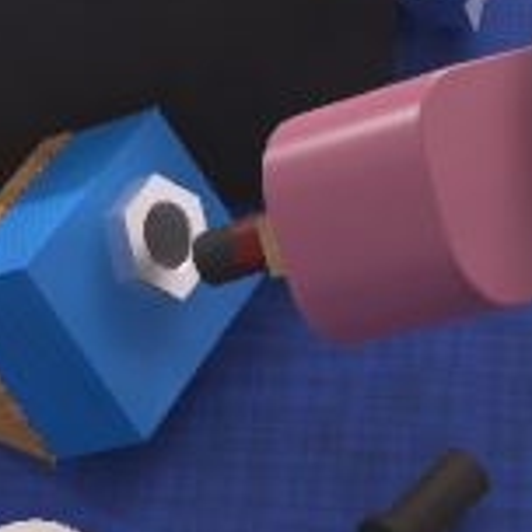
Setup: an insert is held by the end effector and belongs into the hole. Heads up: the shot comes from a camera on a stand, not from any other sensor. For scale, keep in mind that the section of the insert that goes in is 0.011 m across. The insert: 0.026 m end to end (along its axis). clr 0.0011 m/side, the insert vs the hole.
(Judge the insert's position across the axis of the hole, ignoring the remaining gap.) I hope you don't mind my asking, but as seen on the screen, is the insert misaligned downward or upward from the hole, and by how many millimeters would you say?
Downward, 6.4 mm
